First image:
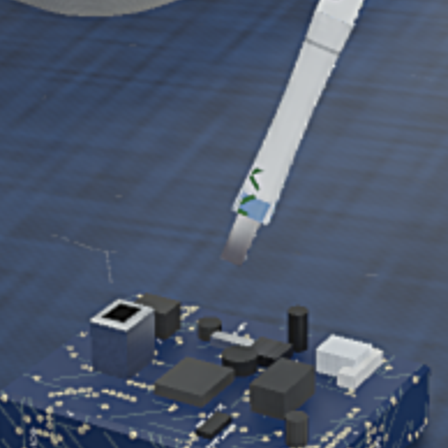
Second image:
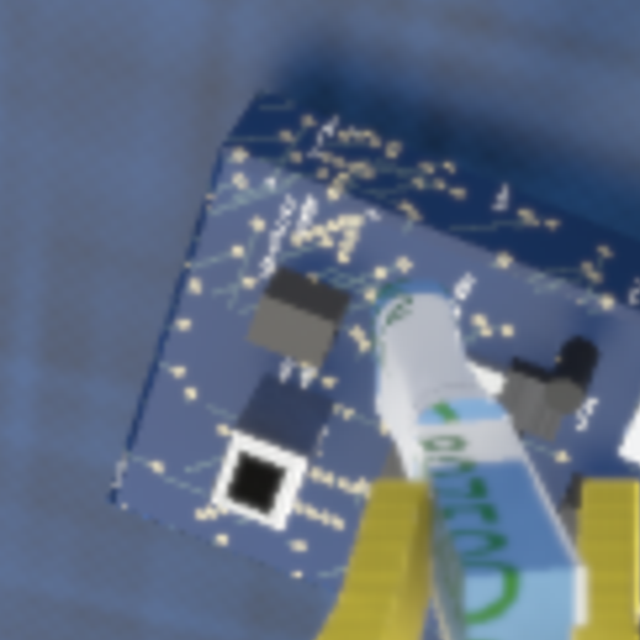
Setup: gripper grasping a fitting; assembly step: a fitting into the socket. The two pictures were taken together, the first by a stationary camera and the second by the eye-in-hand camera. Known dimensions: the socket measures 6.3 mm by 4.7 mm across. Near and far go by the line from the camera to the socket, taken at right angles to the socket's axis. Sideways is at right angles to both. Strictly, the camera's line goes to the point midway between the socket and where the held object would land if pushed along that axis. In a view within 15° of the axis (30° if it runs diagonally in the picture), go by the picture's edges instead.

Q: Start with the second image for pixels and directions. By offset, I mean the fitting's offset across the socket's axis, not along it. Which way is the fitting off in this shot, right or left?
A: It's off to the right.
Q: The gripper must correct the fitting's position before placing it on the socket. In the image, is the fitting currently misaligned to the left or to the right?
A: To the right
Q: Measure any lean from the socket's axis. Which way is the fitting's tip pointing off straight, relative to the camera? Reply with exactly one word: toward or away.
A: away
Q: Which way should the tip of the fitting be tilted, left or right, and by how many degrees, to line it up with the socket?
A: Right, 10 degrees
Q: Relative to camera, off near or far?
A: Near
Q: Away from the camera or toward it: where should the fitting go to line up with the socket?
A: Away from it
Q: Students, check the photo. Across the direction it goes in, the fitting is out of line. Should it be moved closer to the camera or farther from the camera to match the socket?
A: Farther
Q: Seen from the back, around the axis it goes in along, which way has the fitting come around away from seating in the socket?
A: Counterclockwise
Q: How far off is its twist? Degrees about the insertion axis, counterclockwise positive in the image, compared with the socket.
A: +21
